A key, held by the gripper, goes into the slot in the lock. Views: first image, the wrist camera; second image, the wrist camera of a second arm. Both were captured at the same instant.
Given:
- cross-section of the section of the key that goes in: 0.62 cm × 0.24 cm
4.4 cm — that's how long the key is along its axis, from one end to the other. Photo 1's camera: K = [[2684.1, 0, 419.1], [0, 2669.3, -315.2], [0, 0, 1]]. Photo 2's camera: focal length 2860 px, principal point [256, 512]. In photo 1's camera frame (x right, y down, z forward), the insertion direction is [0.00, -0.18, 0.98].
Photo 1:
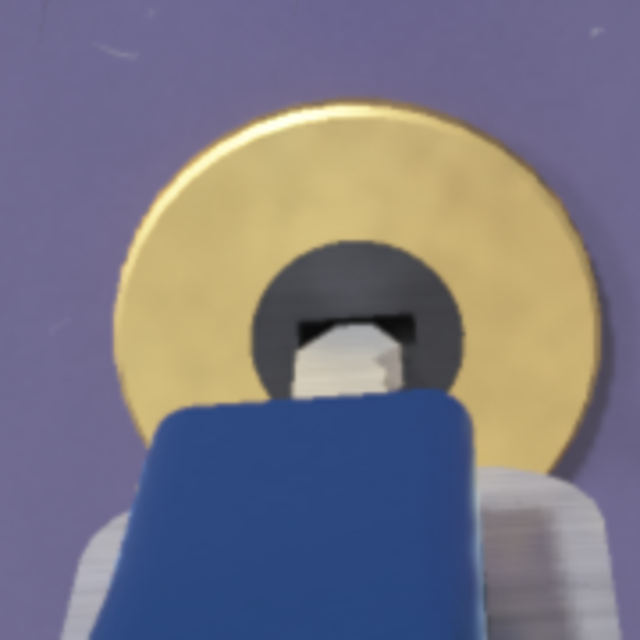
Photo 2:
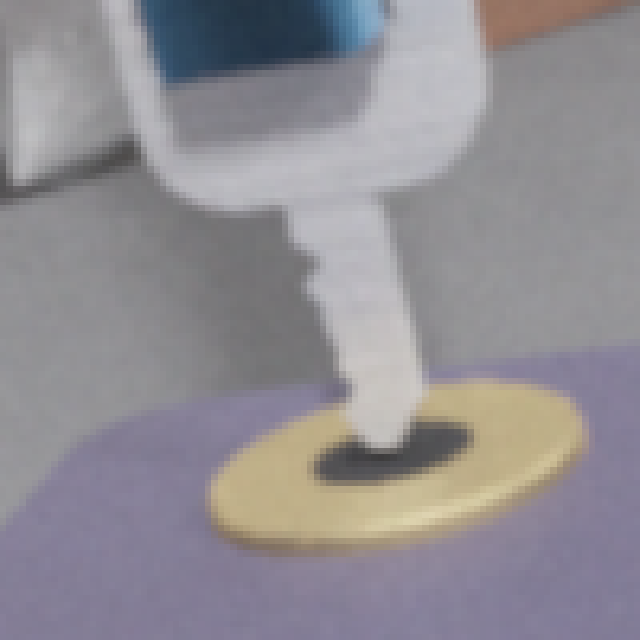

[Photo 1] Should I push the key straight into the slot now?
Yes. It's lined up and straight, so slide it straight in.
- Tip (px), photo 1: [356, 346]
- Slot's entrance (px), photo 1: [357, 340]
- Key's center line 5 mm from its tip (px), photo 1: [354, 384]
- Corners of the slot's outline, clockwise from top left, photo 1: [296, 320], [414, 312], [418, 360], [300, 369]
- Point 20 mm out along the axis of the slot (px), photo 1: [349, 510]
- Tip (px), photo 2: [388, 441]
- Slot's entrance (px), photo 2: [391, 453]
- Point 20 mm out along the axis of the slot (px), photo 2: [330, 189]
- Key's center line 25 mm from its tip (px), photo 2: [310, 107]
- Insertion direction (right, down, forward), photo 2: [0.23, 0.91, 0.35]
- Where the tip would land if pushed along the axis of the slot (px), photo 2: [391, 453]
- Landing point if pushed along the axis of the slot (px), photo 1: [356, 338]
